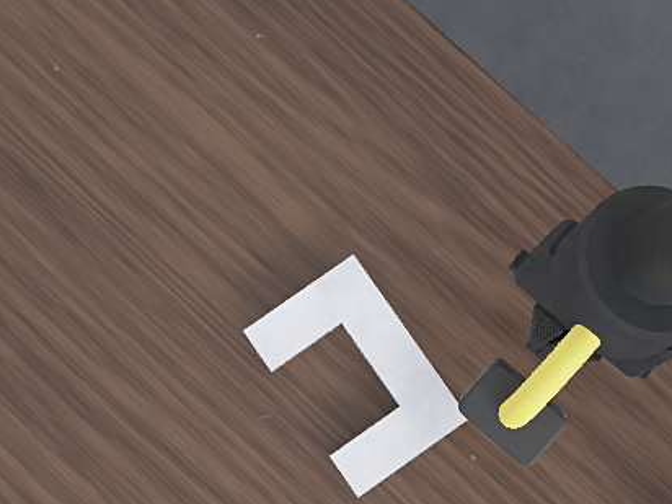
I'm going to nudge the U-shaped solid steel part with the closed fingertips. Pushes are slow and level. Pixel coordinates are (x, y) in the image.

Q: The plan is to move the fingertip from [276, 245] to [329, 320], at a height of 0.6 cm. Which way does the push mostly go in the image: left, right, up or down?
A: down

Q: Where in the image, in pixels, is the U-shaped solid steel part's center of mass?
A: [365, 368]

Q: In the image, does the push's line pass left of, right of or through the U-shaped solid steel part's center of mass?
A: Through it

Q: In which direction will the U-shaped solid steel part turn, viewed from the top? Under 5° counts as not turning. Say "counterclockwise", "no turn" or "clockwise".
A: no turn
